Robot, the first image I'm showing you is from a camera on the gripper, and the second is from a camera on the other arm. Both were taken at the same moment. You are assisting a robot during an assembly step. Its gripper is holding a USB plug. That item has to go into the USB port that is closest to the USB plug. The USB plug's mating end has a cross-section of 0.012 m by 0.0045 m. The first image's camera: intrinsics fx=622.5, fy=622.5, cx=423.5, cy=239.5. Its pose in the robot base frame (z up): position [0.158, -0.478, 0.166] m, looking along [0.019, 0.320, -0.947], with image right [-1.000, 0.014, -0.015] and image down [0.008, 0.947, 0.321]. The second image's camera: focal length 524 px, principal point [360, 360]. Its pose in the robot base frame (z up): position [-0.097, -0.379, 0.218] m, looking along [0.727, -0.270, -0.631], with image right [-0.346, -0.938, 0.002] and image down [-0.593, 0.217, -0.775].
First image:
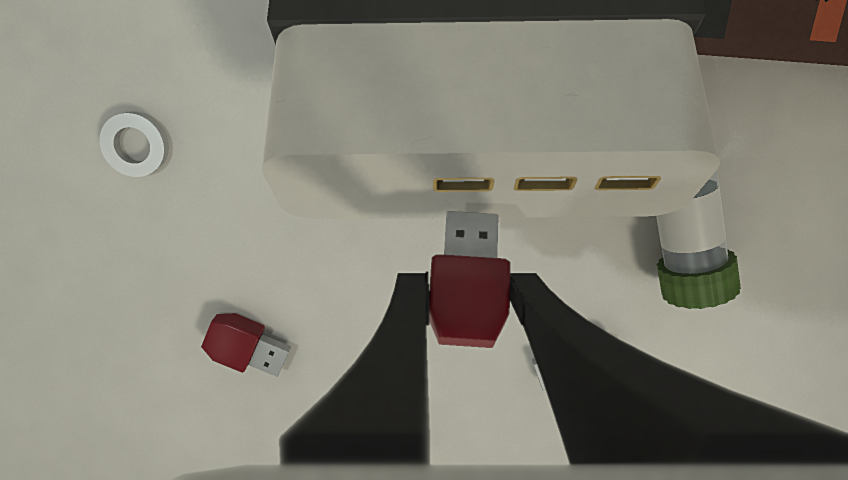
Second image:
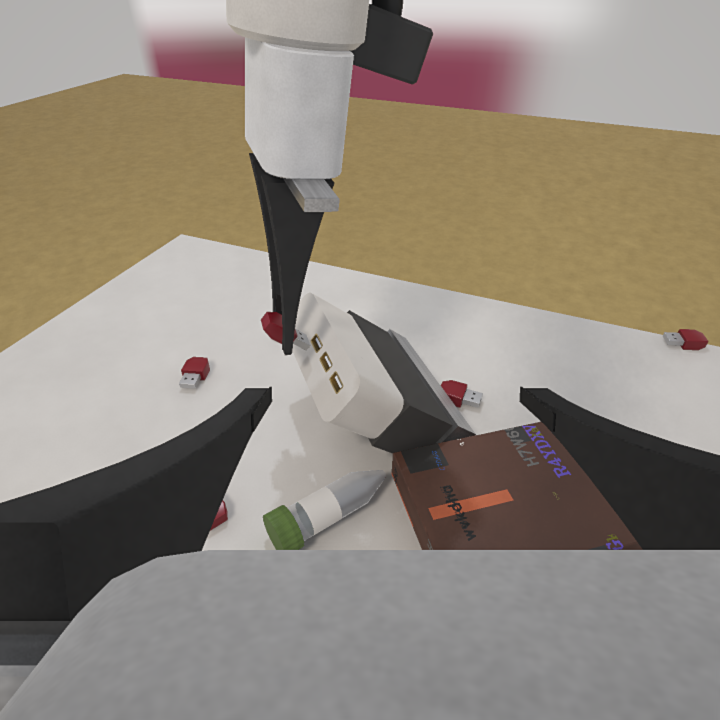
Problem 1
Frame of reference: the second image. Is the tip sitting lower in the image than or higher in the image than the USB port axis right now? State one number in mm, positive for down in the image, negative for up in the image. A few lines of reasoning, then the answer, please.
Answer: Tip at [306, 342], USB port at [316, 343]
Gap along the axis ≈ 7.3 mm
Pushed straight in, it lands at [315, 347]
Its miss has a component of 4.0 px down in the image
Scale that way ≈ 1.63 px/mm
Offset = 4.0 / 1.63 = 2.5 mm
Answer: 2.5
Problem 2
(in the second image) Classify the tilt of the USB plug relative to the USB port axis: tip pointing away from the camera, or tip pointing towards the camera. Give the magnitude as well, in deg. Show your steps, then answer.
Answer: If it were straight, the USB plug would be seen about 58° from end-on
It's seen about 61° from end-on
Its back end leans 61 - 58 = 3° away from the camera, so its tip points towards the camera
Answer: towards, 3°
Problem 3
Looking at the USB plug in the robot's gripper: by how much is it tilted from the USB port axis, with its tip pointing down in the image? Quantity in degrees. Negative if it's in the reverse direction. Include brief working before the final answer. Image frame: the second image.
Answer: Tip at [306, 342]
30 mm back along its center line: [265, 320]
If it were straight, that would be at [266, 323]
The difference has a component of 1.7 px up in the image
At about 1.76 px/mm, that's 1.7 / 1.76 = 1.0 mm
Its back end leans asin(1.0 / 30) = 2° that way, so its tip points down in the image
Answer: 2
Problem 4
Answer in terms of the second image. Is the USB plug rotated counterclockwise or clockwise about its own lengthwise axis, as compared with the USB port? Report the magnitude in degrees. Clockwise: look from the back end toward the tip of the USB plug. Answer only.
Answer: clockwise, 1°
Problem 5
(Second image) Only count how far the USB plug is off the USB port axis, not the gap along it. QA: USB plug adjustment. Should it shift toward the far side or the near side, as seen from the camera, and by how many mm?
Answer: Far side, 1.0 mm
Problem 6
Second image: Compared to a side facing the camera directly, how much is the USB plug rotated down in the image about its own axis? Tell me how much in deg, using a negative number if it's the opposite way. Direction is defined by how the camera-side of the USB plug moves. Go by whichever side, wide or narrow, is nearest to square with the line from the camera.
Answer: 23
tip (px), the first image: [471, 216]
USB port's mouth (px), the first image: [463, 184]
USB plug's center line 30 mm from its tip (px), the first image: [466, 341]
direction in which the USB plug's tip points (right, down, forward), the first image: [0.07, -0.92, 0.39]
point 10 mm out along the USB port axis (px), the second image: [304, 337]
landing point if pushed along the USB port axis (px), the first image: [471, 188]
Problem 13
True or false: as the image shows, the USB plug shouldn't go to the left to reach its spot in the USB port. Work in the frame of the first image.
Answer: False
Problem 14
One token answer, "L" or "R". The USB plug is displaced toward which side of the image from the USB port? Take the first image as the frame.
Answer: R
